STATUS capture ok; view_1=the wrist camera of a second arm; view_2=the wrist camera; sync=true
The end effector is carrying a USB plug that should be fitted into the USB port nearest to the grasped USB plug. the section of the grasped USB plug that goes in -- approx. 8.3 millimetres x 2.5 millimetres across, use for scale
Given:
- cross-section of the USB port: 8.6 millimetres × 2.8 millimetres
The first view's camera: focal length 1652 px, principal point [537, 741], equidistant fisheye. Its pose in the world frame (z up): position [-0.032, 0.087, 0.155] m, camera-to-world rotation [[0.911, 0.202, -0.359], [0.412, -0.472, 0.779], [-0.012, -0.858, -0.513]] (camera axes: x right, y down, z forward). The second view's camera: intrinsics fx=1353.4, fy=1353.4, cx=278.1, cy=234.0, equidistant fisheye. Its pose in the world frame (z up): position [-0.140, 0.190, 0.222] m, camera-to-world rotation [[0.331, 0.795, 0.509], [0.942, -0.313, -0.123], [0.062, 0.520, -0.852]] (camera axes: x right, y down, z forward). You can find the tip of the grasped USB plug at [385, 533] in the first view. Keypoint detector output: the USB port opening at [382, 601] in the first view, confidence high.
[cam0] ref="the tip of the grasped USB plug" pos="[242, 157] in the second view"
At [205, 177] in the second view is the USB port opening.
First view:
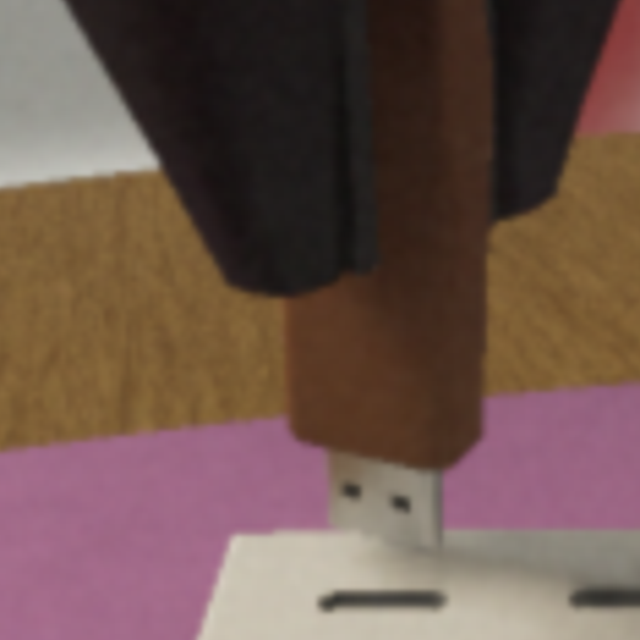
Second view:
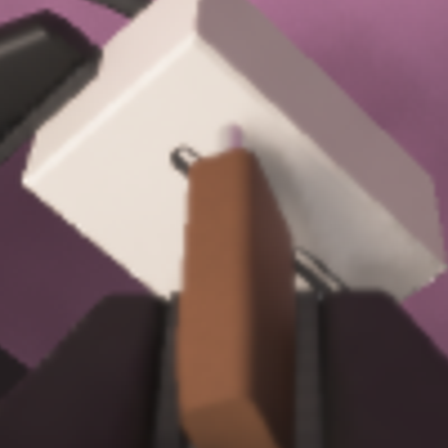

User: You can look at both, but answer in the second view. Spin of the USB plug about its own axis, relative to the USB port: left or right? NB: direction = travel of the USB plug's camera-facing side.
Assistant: Right
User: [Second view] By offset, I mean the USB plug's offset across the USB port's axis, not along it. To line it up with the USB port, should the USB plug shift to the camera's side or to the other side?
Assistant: the other side
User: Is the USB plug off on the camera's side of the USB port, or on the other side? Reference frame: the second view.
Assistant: the camera's side
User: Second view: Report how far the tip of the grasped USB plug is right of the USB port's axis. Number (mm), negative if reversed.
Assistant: 3.3
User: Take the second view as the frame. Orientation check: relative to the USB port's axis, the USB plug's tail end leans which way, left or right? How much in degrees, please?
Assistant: Right, 1°
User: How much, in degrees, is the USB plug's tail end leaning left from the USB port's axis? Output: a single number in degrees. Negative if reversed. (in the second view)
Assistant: -1
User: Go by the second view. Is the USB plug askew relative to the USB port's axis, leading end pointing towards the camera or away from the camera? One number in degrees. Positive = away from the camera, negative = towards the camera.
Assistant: -3
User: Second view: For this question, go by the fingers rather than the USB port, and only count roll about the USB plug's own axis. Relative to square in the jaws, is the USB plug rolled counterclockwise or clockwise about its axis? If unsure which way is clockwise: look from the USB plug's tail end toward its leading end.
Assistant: Counterclockwise
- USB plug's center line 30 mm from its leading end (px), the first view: [383, 86]
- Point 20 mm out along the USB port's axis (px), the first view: [362, 307]
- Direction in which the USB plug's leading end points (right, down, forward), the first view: [-0.04, 0.79, 0.61]
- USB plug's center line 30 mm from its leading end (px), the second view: [239, 386]
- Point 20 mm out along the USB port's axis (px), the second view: [194, 306]
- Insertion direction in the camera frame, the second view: [0.00, -0.57, 0.82]
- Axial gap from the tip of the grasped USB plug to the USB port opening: 2.2 mm
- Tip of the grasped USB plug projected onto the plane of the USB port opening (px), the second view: [243, 145]
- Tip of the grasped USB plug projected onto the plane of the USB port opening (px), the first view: [387, 561]
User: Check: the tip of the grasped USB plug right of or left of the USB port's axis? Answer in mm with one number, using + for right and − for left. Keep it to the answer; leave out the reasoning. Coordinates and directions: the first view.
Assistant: 0.5
